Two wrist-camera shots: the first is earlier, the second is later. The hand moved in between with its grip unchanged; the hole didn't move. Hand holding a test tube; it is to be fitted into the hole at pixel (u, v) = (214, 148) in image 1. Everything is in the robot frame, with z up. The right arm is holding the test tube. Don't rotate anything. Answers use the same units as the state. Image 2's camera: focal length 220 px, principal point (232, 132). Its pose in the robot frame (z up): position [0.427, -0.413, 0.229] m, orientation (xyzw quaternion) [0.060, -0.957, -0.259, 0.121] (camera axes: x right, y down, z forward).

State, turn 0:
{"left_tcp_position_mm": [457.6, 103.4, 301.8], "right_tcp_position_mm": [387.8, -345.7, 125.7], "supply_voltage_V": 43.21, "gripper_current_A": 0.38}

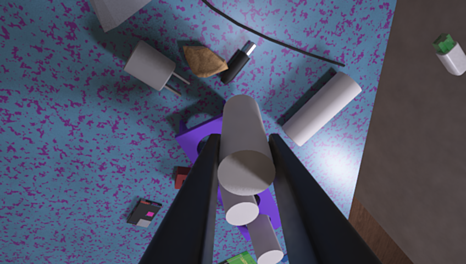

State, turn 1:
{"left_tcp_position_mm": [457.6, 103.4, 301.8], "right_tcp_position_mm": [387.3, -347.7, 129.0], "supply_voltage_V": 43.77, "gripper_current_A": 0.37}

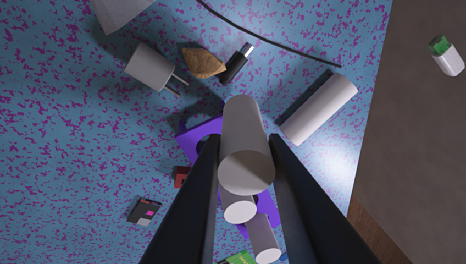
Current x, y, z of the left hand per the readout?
[457.6, 103.4, 301.8]
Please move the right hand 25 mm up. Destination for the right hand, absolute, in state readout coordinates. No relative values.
[387.3, -347.7, 154.0]
